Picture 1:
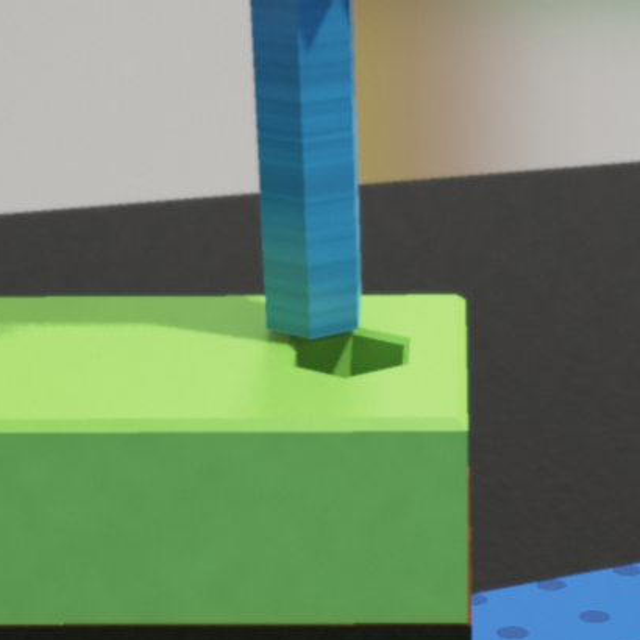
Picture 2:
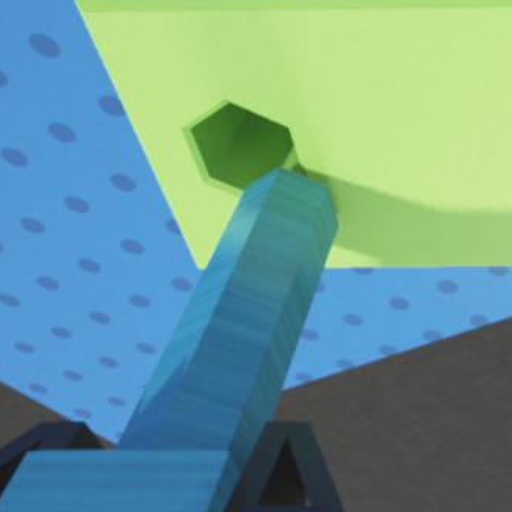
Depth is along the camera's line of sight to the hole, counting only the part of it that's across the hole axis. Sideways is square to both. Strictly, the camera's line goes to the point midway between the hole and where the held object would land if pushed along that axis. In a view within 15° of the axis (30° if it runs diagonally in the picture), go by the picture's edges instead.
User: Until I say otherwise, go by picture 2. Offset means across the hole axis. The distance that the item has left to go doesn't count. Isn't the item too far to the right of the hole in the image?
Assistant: Yes
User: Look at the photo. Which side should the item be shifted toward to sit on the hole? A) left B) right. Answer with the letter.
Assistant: A
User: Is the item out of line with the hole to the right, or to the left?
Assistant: right
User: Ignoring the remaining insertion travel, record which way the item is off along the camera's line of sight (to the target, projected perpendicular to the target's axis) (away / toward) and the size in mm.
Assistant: Away, 3 mm
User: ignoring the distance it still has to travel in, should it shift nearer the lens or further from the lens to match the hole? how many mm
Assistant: nearer the lens, 3 mm
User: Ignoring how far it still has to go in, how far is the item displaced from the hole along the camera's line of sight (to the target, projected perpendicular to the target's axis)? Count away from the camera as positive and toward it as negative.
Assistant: +3 mm
